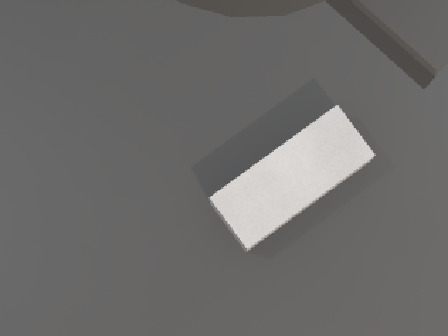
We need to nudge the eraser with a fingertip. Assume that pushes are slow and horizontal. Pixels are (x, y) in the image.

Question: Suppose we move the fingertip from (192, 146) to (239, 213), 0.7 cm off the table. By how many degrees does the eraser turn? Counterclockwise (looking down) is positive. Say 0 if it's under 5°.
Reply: 27
